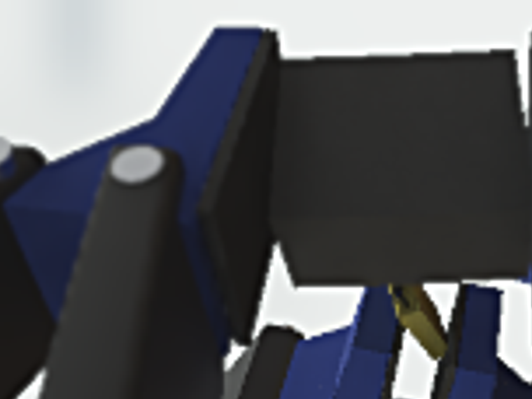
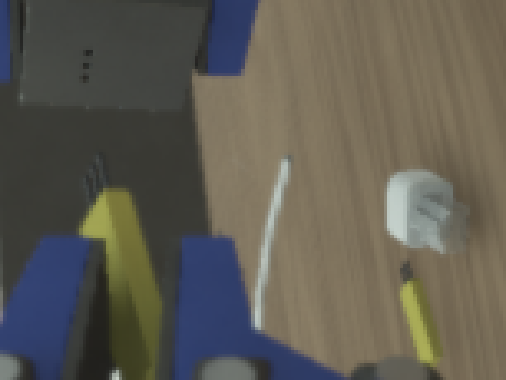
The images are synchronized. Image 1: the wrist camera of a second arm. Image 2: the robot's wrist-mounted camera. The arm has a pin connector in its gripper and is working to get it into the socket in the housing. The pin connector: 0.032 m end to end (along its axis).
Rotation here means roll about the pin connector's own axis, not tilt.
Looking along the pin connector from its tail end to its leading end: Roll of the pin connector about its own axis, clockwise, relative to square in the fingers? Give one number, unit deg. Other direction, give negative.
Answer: +28

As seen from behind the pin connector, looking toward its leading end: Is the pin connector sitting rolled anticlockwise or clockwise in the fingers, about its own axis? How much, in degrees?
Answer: Clockwise, 28 degrees

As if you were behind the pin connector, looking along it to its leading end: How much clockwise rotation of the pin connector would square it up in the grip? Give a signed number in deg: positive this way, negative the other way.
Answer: -28

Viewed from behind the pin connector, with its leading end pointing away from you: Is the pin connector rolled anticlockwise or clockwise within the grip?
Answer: Clockwise
